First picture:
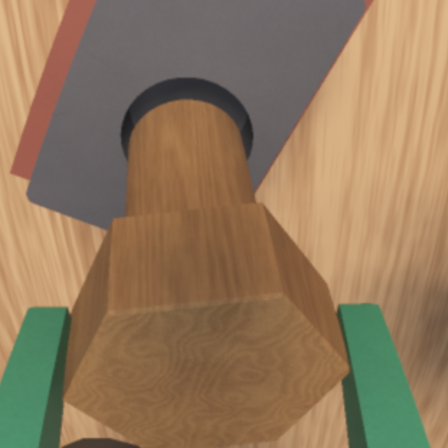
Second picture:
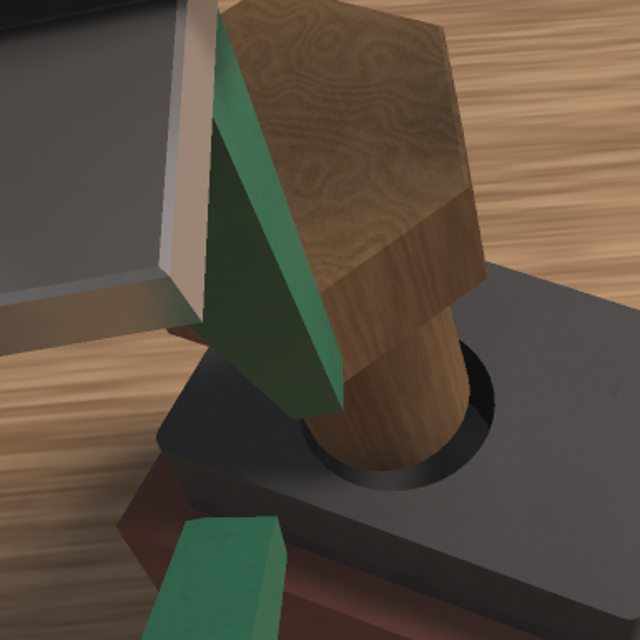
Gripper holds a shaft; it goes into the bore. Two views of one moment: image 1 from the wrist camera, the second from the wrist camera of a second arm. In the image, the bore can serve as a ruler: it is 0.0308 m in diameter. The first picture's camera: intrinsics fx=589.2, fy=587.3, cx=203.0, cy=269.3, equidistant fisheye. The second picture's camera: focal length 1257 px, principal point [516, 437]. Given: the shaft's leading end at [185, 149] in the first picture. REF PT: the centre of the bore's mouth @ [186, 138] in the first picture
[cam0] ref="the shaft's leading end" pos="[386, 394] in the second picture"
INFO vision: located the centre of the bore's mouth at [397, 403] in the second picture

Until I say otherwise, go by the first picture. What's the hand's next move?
Tilt the shaft's tail end 5° to the left and 5° nearer to the camera, pivoting on its leading end. Then guide it straight in.
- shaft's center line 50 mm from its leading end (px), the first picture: [200, 315]
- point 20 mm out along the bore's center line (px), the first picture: [184, 183]
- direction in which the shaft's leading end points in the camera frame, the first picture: [-0.07, -0.70, 0.71]
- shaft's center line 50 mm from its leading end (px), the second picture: [312, 209]
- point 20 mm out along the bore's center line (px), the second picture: [386, 333]
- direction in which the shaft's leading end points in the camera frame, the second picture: [0.08, 0.41, 0.91]
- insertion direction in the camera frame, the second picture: [0.00, 0.48, 0.88]
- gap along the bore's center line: 2.7 mm
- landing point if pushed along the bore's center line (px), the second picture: [387, 402]
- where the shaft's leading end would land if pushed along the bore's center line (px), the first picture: [185, 144]
